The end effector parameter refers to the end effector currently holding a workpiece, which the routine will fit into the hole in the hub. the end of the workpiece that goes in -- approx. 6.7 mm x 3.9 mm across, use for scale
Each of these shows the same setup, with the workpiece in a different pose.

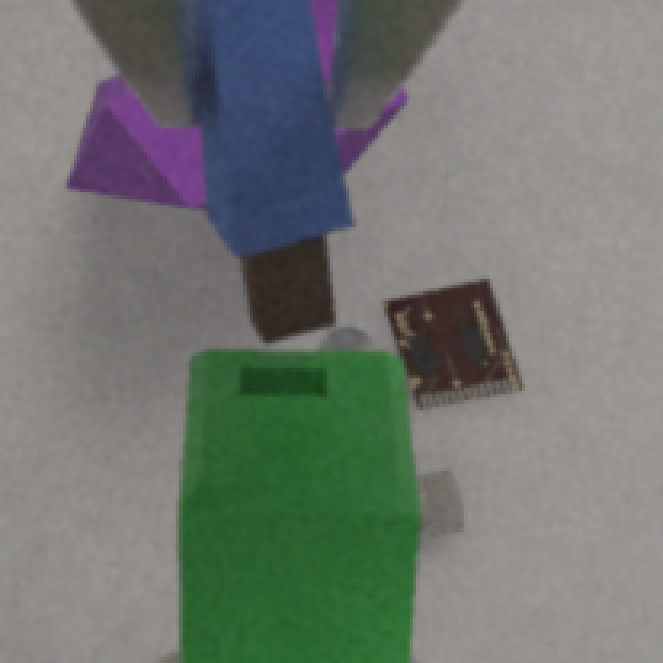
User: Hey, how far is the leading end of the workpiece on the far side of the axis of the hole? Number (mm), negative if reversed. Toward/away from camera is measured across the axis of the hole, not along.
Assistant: 1.0
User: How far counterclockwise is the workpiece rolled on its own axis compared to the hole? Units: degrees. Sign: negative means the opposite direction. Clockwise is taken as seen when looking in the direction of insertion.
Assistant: 17
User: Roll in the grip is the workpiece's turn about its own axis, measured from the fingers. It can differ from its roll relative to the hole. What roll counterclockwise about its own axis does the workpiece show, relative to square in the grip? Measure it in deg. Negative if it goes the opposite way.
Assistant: 17
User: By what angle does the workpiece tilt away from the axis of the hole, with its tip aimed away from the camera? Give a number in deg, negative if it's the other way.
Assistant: 1
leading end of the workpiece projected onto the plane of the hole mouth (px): (292,376)

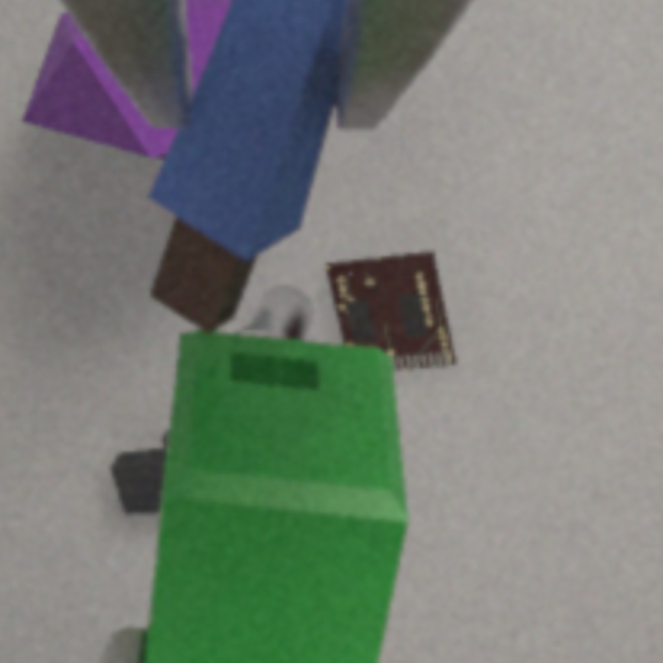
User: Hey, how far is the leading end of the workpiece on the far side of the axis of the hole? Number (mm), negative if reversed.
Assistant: 3.1
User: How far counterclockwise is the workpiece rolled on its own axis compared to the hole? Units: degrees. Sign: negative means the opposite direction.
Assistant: -31
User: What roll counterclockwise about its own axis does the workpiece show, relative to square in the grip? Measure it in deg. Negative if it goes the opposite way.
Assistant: -32
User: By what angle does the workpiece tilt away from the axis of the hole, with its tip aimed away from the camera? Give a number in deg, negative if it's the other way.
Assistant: 3
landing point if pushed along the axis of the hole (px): (187,340)

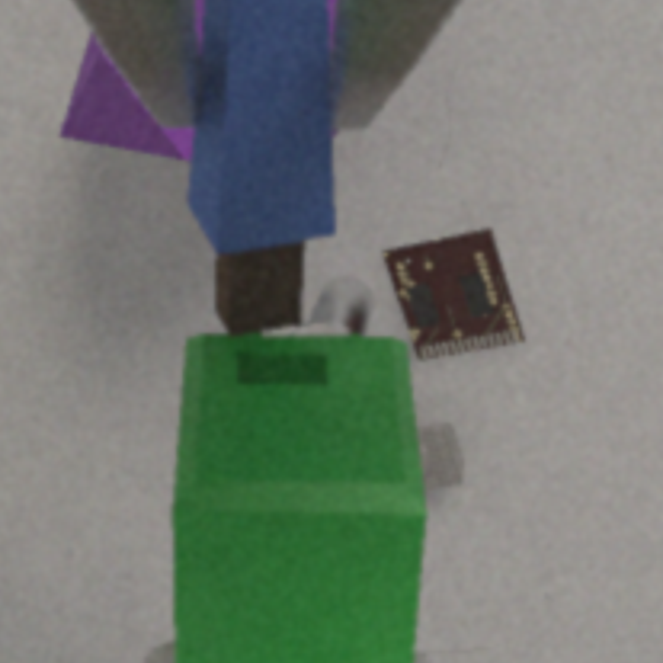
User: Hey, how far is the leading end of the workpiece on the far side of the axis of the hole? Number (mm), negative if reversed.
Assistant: 7.4
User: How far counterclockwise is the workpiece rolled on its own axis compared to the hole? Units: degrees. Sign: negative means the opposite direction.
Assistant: 19
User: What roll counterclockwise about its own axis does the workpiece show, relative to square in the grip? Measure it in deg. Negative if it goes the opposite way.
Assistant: 19
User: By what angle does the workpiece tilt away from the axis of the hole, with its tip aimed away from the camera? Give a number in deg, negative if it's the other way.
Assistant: 2
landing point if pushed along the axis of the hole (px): (258,323)

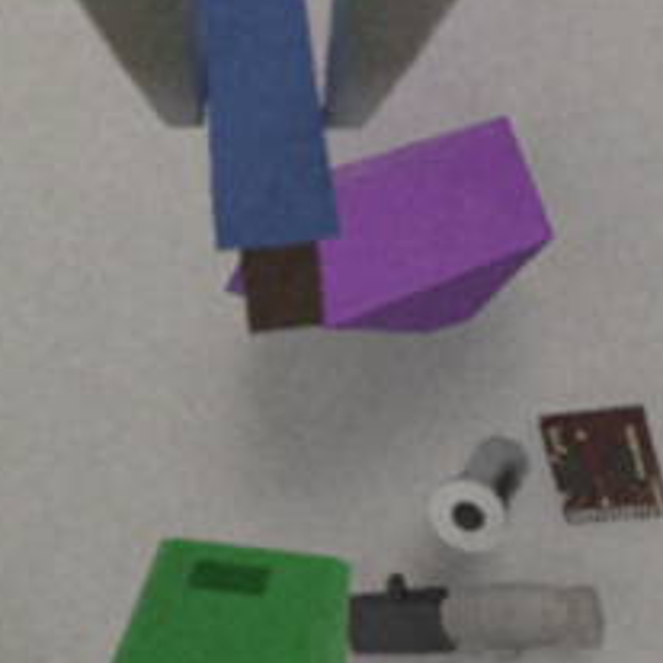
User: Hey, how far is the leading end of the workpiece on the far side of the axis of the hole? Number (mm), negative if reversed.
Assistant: -1.8
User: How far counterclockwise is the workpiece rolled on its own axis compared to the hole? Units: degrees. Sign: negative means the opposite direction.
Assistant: 15
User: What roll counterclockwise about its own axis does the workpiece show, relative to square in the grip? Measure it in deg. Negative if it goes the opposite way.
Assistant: 5
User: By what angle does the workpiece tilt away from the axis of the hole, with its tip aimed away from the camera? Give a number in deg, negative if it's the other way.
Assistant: 6
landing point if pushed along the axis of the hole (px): (278,589)

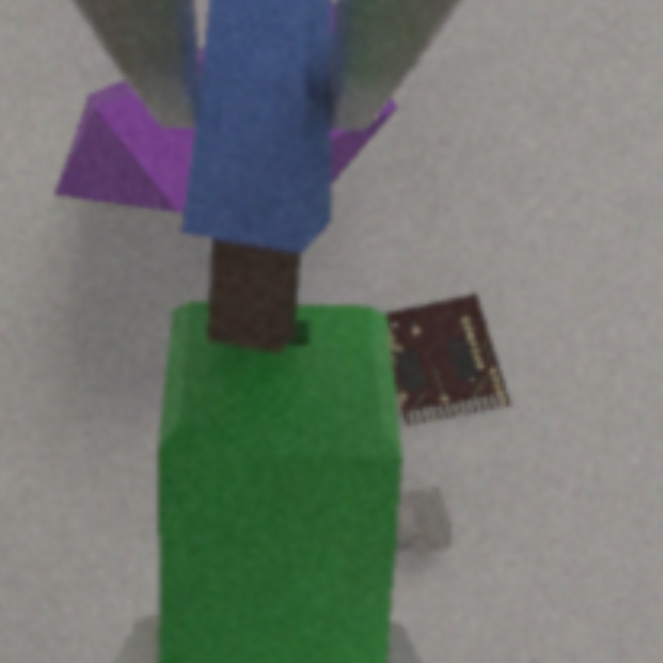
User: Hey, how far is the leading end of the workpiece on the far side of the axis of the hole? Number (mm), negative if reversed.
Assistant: -3.2
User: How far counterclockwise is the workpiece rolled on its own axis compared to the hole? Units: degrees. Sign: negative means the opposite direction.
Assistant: -18
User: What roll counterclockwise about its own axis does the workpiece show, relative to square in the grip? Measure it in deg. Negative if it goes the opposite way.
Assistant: -18
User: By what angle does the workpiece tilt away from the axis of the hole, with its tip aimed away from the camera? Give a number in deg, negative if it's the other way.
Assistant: -5
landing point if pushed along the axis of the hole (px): (250,348)

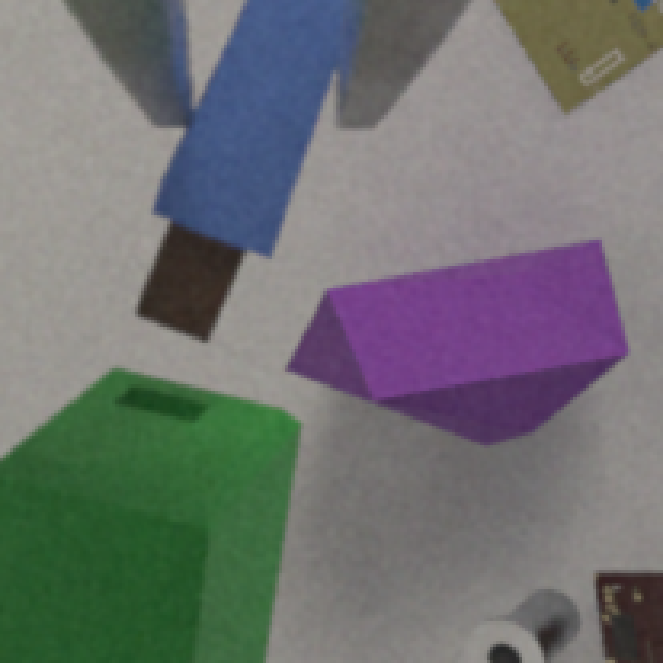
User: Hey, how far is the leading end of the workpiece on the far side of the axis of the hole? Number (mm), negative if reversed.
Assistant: -1.3
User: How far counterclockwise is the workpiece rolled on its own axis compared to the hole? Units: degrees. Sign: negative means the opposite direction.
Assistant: 16
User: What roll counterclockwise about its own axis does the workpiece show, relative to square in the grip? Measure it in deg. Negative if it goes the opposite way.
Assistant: -3
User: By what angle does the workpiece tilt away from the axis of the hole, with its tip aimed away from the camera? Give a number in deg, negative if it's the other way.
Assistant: 5
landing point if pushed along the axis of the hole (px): (162,409)

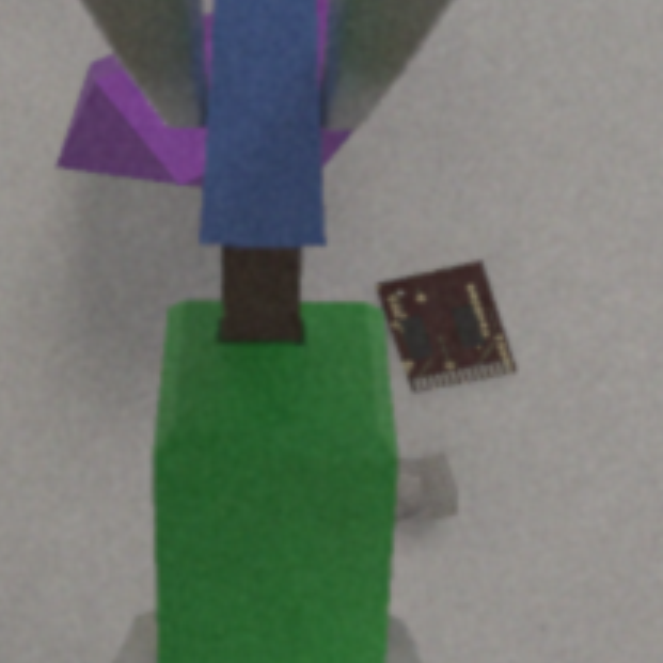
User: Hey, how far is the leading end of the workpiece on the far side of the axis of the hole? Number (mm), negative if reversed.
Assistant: 0.0
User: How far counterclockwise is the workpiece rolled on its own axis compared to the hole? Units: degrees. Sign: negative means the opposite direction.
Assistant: 0
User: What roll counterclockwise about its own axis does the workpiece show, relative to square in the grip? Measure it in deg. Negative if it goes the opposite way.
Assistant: 0
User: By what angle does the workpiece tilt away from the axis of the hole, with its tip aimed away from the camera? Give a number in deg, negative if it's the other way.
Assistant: 0
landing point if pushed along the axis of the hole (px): (261,331)

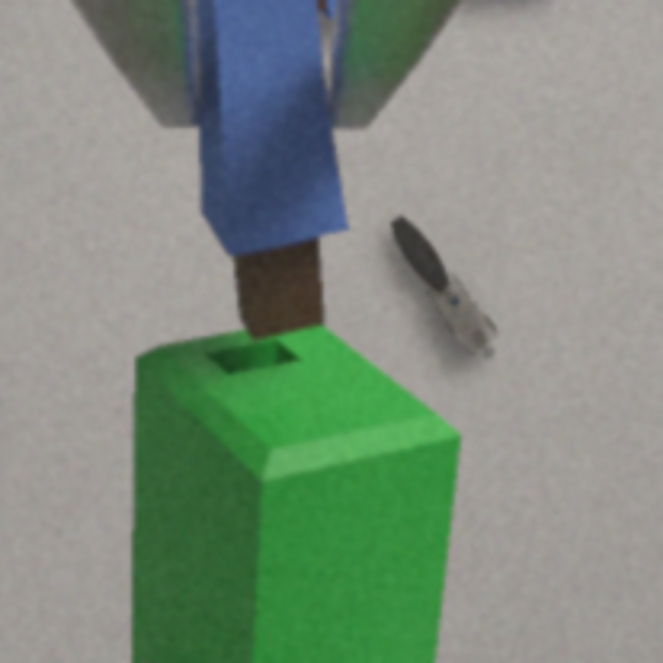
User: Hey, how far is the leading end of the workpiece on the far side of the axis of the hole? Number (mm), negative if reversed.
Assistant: -3.9
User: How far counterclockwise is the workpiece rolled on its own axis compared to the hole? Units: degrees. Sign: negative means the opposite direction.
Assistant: -12
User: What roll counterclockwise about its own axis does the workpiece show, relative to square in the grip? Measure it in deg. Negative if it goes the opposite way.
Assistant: 17
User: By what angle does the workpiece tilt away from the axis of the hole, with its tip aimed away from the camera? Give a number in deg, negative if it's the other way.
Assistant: 7
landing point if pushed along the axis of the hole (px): (279,377)
